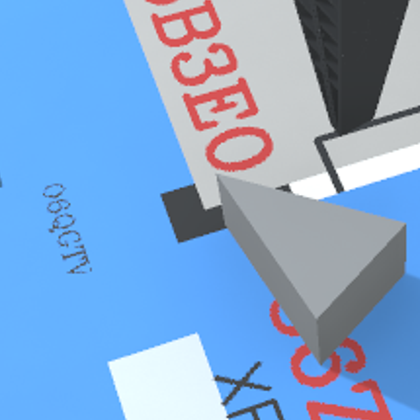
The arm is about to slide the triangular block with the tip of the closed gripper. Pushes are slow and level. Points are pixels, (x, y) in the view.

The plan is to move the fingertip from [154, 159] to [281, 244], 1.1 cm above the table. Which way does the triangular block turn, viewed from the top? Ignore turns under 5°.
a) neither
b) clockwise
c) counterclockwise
a
